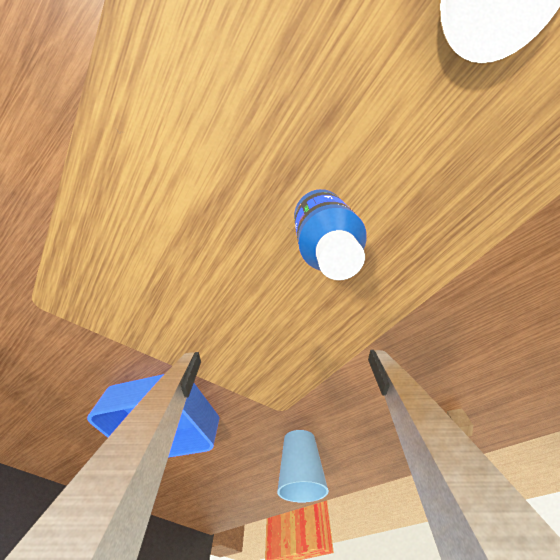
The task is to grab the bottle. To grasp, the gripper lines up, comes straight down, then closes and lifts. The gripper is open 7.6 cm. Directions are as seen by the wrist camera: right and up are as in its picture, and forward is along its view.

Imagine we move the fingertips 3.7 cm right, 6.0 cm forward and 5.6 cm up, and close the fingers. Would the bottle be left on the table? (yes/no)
no

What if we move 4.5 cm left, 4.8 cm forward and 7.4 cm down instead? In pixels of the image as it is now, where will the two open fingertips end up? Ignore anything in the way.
(155, 446) and (271, 445)

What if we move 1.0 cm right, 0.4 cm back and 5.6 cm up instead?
(219, 231) and (395, 228)

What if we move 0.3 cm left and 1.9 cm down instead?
(194, 398) and (362, 397)

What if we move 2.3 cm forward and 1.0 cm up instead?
(214, 325) and (353, 323)

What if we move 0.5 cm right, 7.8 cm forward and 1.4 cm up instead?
(239, 305) and (337, 304)

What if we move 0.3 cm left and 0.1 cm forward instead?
(193, 355) and (360, 353)

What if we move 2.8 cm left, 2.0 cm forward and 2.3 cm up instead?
(160, 301) and (301, 299)
